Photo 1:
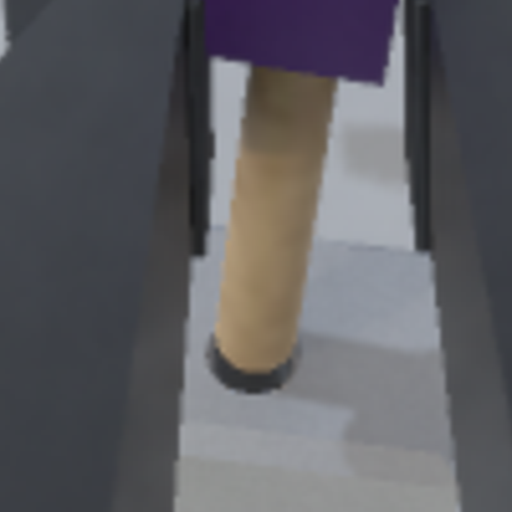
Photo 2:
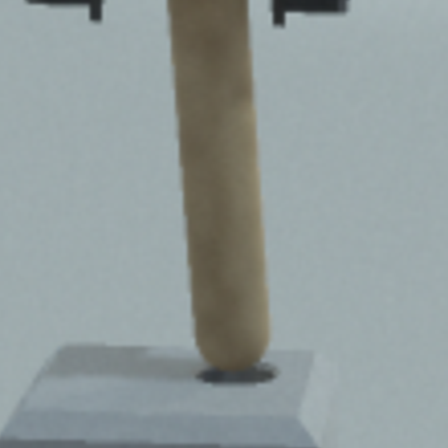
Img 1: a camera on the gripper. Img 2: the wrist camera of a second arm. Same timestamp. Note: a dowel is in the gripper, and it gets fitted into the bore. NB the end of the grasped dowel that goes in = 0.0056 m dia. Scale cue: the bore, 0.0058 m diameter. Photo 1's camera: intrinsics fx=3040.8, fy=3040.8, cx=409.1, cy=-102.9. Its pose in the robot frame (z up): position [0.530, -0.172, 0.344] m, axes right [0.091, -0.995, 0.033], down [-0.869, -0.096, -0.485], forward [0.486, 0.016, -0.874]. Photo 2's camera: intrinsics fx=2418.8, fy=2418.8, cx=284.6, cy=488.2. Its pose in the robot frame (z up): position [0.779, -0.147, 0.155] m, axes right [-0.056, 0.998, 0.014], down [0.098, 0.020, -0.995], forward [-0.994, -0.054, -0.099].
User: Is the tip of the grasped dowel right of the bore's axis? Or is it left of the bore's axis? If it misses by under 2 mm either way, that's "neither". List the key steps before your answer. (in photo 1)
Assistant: Tip at (253,353), bore at (253,354)
Gap along the axis ≈ 0.2 mm
Pushed straight in, it lands at (253,355)
Its miss has a component of 0.2 px left
Scale that way ≈ 14.53 px/mm
Offset = 0.2 / 14.53 = 0.0 mm
So: neither
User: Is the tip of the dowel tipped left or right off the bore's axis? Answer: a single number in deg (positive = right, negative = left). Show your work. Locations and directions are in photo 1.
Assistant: Tip at (253,353)
30 mm back along its center line: (292,77)
If it were straight, that would be at (261,75)
The difference has a component of 31.6 px right
At about 16.24 px/mm, that's 31.6 / 16.24 = 1.9 mm
Its rear end leans asin(1.9 / 30) = 4° that way, so its tip points left
So: -4
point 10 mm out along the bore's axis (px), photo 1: (256,268)
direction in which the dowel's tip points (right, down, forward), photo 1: [-0.12, 0.68, 0.73]
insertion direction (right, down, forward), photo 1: [-0.05, 0.68, 0.73]
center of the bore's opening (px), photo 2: (234,372)
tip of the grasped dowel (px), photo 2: (235,369)
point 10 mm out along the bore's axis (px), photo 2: (234,238)
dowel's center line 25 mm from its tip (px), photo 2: (209,24)
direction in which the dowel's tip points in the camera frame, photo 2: [0.06, 0.94, 0.34]
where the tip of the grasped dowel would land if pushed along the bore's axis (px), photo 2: (235,371)
